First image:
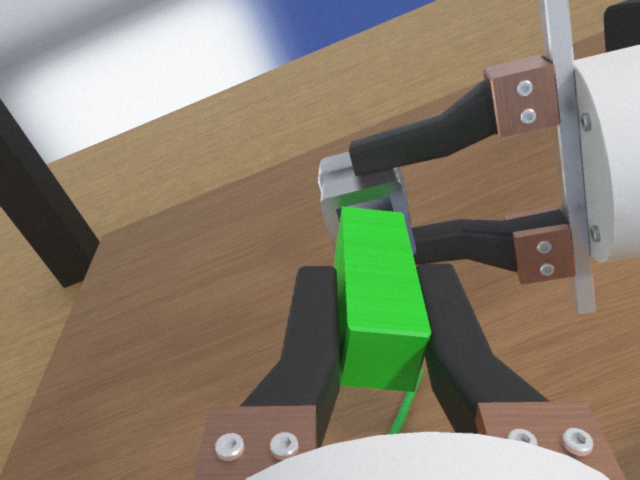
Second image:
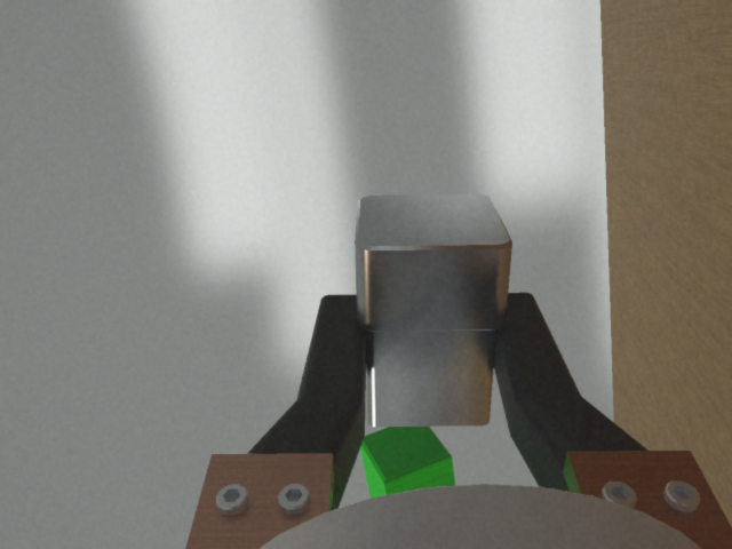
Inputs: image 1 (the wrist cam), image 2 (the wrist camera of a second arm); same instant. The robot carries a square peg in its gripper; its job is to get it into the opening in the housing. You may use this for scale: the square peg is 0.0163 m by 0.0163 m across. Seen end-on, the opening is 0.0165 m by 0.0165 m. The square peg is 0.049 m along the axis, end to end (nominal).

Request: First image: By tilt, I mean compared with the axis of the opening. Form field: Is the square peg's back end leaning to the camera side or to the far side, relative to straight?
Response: The back end leans 8° to the far side.
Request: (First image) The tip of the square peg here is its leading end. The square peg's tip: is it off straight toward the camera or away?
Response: Toward, by 8°.
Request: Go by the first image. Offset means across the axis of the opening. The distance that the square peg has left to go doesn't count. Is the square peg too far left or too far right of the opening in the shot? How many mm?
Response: Left, 1 mm
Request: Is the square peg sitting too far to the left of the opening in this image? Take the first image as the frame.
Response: Yes
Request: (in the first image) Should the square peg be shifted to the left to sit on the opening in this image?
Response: No
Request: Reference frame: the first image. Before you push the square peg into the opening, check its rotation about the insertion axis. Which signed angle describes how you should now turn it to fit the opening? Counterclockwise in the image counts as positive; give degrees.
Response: +22°
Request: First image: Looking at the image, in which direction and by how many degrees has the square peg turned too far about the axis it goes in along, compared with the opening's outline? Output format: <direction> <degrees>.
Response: clockwise 22
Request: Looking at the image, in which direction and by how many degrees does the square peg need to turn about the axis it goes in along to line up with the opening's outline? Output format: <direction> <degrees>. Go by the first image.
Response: counterclockwise 22
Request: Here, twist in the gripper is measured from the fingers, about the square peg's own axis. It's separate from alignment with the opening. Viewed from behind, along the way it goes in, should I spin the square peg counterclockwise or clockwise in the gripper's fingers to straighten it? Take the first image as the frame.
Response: counterclockwise
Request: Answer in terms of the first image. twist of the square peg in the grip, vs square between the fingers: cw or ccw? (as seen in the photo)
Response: cw
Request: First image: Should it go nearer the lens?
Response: No
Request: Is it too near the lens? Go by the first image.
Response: Yes
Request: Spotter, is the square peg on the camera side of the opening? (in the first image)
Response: Yes
